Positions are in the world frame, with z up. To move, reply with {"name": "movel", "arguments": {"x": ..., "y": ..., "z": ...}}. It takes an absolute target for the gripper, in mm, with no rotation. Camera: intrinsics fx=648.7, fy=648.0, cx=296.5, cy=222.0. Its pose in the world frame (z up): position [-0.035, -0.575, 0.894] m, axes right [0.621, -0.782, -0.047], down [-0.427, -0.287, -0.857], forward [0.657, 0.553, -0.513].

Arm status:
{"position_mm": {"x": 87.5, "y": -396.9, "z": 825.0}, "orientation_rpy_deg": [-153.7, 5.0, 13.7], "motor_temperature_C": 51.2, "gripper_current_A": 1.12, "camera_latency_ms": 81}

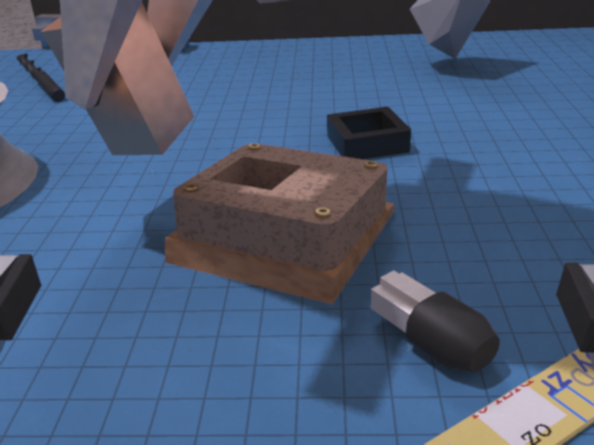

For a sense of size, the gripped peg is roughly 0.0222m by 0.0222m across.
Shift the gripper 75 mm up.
{"name": "movel", "arguments": {"x": 87.5, "y": -396.9, "z": 900.0}}
